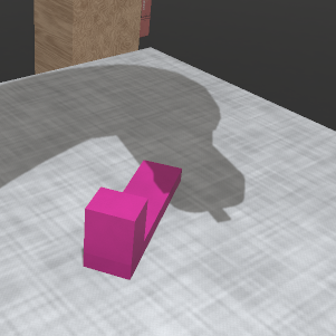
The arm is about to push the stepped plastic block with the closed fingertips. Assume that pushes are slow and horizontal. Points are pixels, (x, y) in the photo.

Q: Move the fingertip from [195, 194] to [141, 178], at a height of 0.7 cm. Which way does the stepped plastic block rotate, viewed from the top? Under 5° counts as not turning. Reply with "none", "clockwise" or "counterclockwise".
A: counterclockwise
